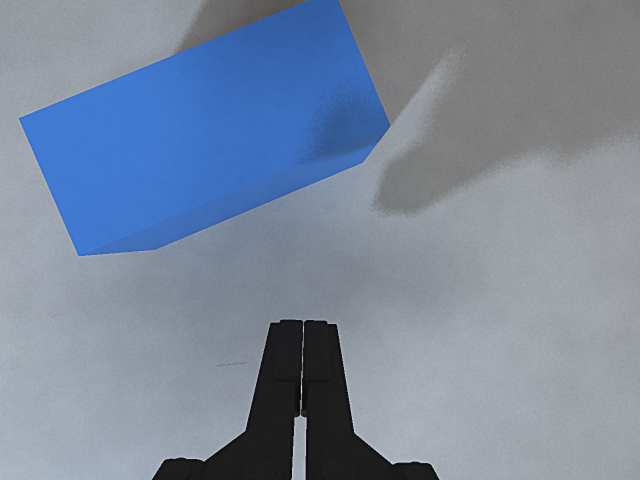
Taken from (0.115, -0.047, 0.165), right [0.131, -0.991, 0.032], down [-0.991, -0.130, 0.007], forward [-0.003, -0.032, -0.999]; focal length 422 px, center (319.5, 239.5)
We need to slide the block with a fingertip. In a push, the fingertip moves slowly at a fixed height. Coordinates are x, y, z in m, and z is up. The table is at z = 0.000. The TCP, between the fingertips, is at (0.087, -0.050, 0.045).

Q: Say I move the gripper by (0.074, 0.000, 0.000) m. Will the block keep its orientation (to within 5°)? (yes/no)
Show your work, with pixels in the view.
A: The push goes from (303, 338) to (336, 79).
In the view, it goes mostly up.
The center of mass is at (227, 145). Projected to the push's height, it's at (215, 131).
The push's line passes right of the center of mass.
Pushing up, right of the center of mass, turns it counterclockwise.
Answer: no

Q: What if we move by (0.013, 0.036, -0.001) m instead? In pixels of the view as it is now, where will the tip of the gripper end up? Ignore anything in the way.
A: (184, 275)

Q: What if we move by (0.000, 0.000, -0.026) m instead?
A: (303, 320)

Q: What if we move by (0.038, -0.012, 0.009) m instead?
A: (368, 209)

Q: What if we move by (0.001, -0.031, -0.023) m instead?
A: (395, 328)

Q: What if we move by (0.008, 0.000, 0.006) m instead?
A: (307, 312)
